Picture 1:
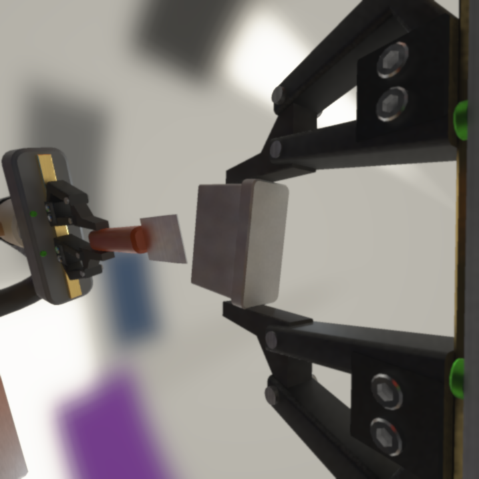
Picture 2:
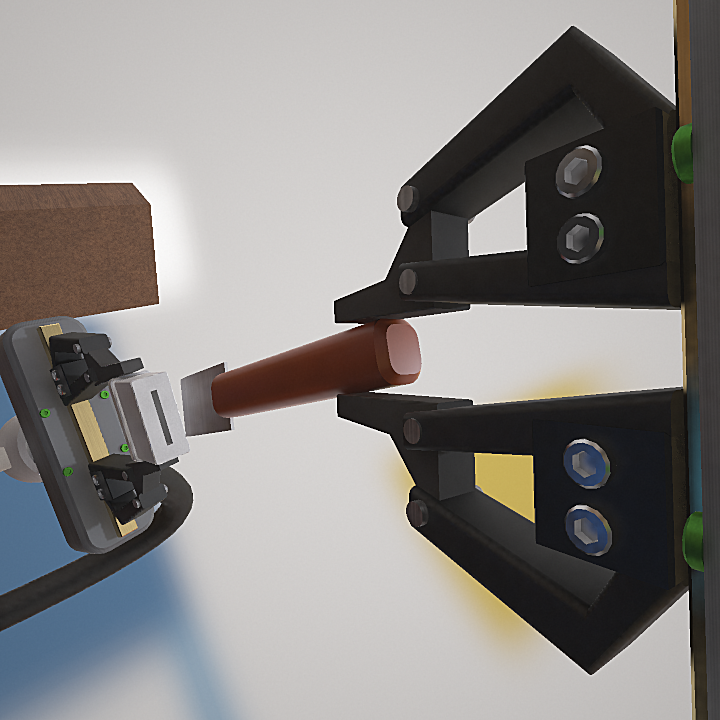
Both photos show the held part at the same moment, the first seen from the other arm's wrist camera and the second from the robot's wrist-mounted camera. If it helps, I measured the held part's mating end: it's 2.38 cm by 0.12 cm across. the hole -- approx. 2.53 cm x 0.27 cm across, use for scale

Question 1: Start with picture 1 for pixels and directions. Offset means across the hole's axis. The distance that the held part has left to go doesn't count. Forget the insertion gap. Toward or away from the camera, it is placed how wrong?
Too far away from the camera
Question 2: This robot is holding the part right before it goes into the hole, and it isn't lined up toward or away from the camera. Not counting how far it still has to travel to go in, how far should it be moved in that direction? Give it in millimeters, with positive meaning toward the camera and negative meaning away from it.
+3 mm
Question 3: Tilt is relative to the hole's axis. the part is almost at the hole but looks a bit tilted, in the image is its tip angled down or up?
its tip is angled up.
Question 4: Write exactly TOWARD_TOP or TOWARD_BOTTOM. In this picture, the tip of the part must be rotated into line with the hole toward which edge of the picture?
TOWARD_BOTTOM
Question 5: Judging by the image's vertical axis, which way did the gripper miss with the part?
Down
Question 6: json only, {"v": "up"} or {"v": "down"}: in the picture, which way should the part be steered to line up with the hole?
{"v": "up"}
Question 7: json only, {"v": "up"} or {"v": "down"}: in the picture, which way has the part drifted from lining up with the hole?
{"v": "down"}
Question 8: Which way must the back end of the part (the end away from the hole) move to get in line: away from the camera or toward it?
Toward it
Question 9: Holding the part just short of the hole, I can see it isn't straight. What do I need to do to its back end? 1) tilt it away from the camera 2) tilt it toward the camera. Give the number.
2
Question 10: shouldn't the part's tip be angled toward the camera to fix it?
no
